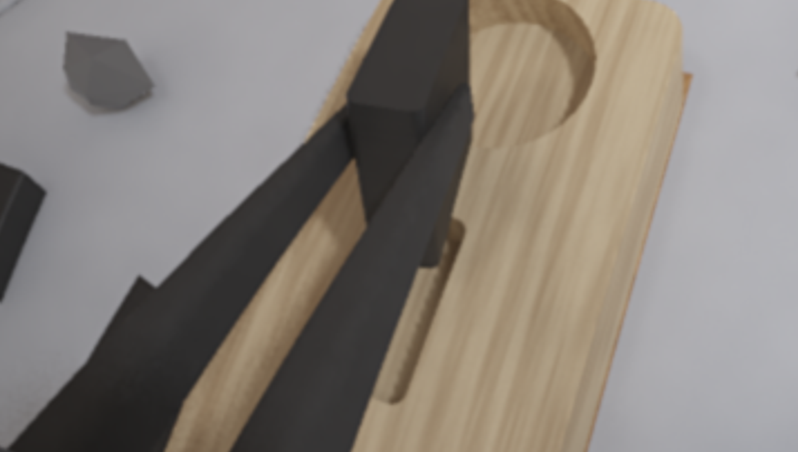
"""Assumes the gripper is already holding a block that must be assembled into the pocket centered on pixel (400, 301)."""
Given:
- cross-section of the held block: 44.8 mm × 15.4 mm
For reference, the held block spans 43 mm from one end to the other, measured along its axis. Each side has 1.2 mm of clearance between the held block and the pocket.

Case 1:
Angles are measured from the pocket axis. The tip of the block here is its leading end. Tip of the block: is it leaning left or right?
Left.

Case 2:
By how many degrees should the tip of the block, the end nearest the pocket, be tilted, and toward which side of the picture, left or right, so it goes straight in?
5° to the right

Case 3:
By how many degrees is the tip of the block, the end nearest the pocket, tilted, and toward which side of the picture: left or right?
5° to the left

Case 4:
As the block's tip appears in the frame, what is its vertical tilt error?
Tip tilted down

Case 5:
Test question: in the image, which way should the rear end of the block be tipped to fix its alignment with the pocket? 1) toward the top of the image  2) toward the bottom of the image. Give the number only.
2

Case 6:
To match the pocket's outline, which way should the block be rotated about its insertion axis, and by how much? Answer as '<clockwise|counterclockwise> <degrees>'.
clockwise 13

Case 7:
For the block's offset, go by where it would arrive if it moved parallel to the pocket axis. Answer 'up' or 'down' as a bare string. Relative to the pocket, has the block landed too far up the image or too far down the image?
up

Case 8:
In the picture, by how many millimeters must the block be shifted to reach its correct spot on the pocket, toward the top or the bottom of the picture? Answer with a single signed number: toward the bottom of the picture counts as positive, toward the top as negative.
+24.2 mm

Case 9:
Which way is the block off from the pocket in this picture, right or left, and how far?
Right, 3.4 mm

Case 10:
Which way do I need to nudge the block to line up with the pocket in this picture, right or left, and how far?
Left, 3.4 mm

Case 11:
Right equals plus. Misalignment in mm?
3.4 mm
